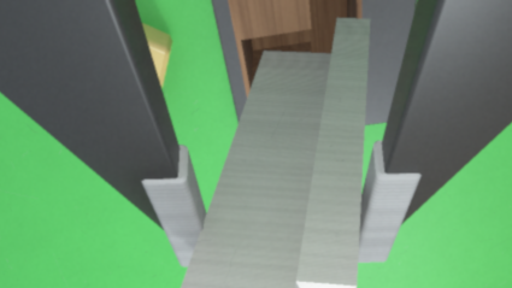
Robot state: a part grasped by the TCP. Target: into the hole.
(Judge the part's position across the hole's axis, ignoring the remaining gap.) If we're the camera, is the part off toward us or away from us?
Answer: away from us
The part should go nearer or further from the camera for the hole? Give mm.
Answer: Nearer, 2.6 mm.
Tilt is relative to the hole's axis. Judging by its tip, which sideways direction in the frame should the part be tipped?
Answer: Left
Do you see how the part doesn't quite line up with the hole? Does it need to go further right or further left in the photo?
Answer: It needs to go further left.
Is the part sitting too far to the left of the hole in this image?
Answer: No
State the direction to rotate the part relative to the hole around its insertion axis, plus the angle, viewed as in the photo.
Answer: counterclockwise, 7°
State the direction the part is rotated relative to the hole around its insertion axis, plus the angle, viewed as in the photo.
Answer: clockwise, 7°
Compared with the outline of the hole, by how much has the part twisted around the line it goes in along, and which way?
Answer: Clockwise, 7°.
